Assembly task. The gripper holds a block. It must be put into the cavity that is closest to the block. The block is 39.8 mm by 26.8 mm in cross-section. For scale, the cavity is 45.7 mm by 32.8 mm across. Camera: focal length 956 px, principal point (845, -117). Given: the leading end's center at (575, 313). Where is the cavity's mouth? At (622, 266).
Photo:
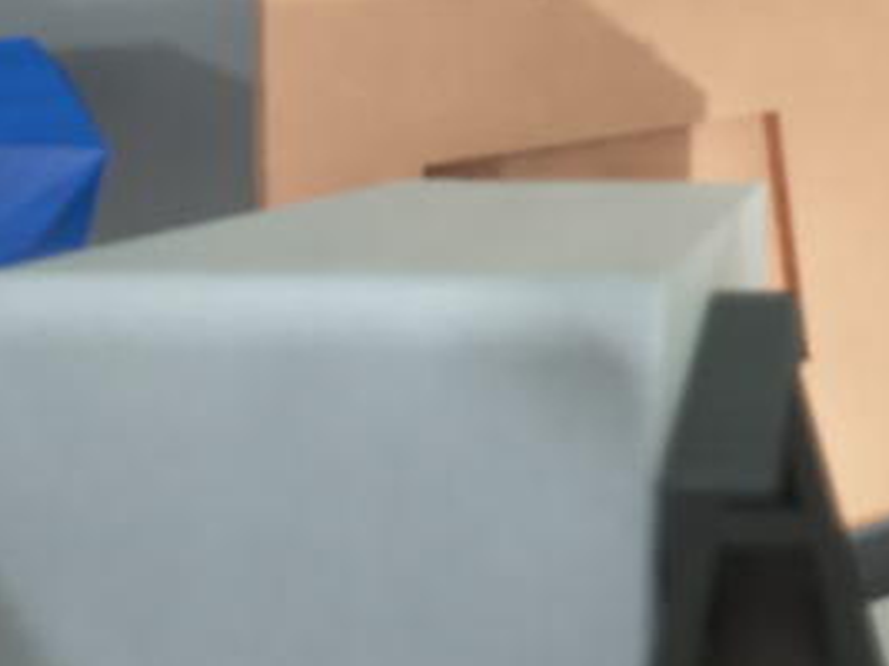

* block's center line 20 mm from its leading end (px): (501, 371)
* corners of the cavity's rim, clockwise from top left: (422, 165), (778, 110), (811, 362), (437, 452)
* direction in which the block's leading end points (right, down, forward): [0.04, 0.19, 0.98]
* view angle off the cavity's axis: 8 deg
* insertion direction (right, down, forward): [-0.28, 0.25, 0.93]
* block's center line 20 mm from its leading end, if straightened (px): (580, 353)
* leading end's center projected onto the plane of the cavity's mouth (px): (571, 284)
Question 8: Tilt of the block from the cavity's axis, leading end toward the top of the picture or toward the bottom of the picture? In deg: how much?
up, 4 deg
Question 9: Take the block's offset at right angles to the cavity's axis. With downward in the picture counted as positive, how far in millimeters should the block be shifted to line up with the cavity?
-1.9 mm
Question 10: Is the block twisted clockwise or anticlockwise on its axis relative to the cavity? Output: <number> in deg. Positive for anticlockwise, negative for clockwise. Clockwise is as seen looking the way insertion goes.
-8
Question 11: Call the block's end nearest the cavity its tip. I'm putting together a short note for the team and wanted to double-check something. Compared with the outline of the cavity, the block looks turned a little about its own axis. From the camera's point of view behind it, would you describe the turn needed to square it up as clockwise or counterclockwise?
Counterclockwise
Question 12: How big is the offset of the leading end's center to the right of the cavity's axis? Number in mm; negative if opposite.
-6.2
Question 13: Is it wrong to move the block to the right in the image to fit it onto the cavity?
No
